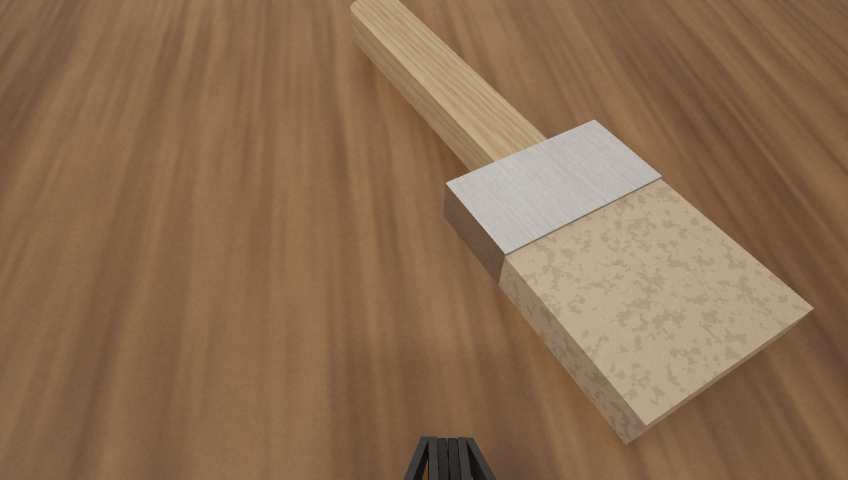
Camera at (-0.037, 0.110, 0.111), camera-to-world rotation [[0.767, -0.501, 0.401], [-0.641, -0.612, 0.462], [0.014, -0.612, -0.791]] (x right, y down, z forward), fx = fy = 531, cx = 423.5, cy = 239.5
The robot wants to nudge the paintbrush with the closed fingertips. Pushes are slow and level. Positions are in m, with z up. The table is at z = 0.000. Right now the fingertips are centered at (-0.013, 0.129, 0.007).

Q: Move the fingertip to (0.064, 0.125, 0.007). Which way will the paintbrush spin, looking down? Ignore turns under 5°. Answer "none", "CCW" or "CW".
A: CCW

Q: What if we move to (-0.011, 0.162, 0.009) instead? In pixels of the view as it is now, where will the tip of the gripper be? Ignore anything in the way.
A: (351, 318)

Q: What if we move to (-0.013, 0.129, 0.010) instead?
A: (447, 442)

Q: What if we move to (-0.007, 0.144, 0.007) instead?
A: (424, 372)

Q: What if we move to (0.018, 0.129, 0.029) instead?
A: (580, 298)
